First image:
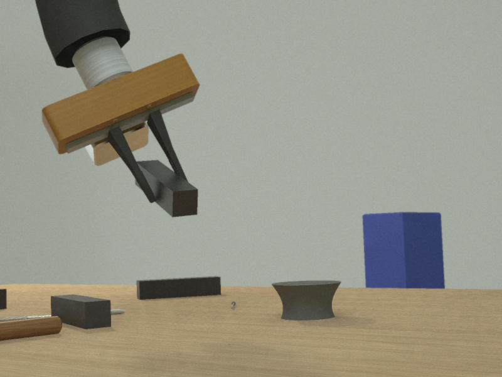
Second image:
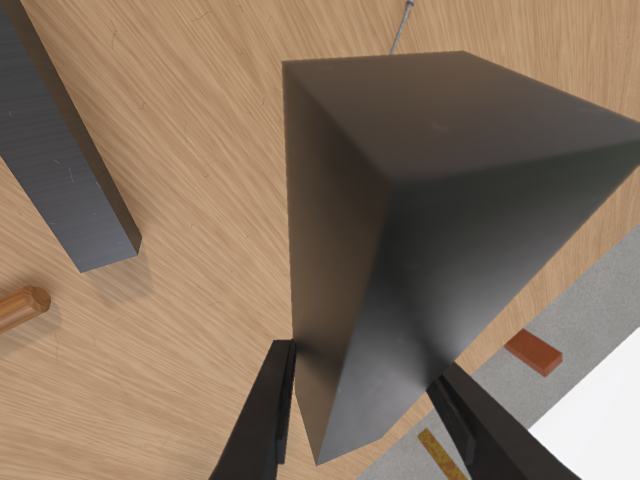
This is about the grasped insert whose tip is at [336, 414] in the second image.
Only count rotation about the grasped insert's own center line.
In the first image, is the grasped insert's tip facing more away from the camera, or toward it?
Toward
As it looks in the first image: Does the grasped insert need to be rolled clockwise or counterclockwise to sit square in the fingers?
Counterclockwise
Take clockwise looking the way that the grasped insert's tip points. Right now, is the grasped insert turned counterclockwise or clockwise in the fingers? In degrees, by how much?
Counterclockwise, 19°
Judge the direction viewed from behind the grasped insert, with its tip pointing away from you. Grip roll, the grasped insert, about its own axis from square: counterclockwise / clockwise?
Counterclockwise
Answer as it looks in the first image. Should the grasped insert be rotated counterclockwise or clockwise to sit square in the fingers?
Counterclockwise
